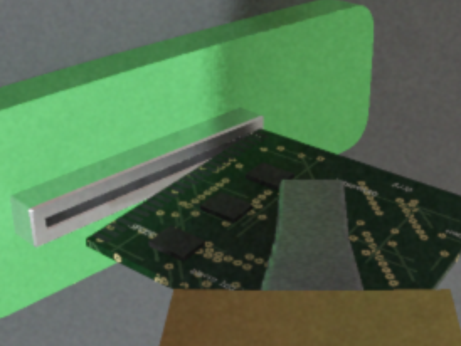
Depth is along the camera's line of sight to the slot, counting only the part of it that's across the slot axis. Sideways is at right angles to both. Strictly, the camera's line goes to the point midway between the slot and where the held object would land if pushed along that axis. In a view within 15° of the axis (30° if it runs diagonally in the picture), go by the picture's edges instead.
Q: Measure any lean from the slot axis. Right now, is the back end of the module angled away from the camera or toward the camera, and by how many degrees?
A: Away from the camera, 9 degrees
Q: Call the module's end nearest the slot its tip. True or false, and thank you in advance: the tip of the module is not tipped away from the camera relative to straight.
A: True
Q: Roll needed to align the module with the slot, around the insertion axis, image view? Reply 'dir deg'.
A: cw 2
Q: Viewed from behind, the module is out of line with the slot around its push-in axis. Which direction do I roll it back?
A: Clockwise
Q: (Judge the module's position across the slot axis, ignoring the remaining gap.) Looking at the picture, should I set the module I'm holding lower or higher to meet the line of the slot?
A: lower
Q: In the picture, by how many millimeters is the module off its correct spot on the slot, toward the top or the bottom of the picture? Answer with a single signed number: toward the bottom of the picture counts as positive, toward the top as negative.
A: -1 mm
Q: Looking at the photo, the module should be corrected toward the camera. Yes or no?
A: Yes
